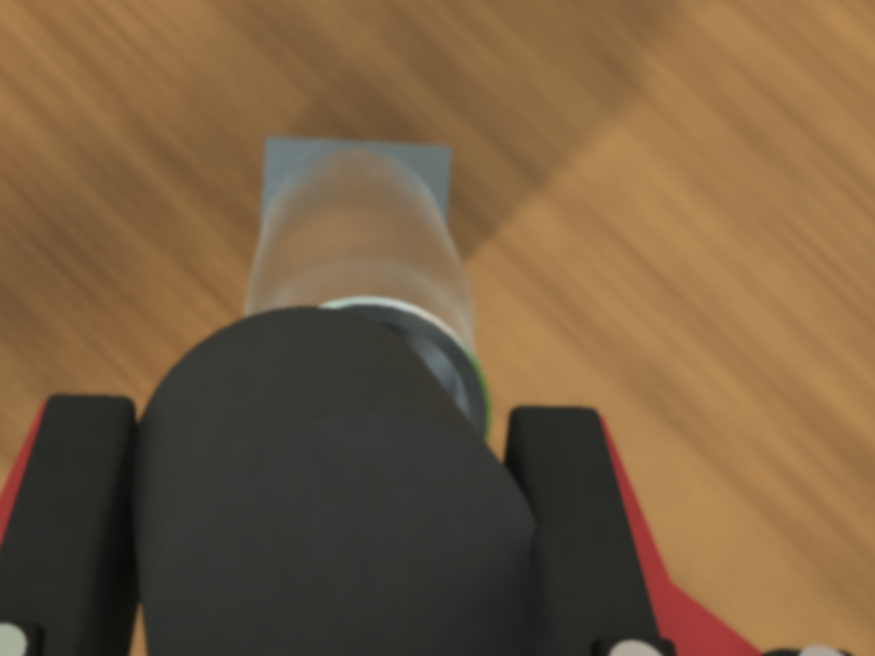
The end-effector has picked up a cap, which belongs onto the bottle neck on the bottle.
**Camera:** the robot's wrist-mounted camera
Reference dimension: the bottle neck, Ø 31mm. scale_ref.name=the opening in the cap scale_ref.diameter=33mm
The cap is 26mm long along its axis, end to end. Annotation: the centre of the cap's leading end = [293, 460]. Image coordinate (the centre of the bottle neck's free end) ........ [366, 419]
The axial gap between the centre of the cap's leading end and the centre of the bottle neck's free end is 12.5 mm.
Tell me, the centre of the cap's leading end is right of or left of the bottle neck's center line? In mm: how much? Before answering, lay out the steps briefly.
Leading end at [293, 460], bottle neck at [366, 419]
Gap along the axis ≈ 12.5 mm
Pushed straight on, it lands at [297, 415]
Its miss has a component of 69.4 px left
Scale that way ≈ 8.08 px/mm
Offset = 69.4 / 8.08 = 8.6 mm
Answer: Left, 8.6 mm

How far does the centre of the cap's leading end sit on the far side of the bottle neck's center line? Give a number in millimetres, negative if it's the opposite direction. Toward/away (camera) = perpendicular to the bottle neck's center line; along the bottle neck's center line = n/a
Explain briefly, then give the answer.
Leading end at [293, 460], bottle neck at [366, 419]
Gap along the axis ≈ 12.5 mm
Pushed straight on, it lands at [297, 415]
Its miss has a component of 4.4 px closer to the camera
Scale that way ≈ 7.72 px/mm
Offset = 4.4 / 7.72 = 0.6 mm
Answer: -0.6

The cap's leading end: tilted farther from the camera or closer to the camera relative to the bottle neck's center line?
Closer

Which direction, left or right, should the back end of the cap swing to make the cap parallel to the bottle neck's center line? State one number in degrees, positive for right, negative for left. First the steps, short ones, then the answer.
Leading end at [293, 460]
20 mm back along its center line: [334, 563]
If it were straight, that would be at [286, 555]
The difference has a component of 47.7 px right
At about 10.49 px/mm, that's 47.7 / 10.49 = 4.5 mm
Its back end leans asin(4.5 / 20) = 13° that way, so its leading end points left
Answer: -13

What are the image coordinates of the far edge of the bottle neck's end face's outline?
[366, 533]

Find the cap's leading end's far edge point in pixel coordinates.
[293, 608]

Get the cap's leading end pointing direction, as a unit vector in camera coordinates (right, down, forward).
[-0.21, -0.18, 0.96]

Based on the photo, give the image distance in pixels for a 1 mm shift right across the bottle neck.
8.1
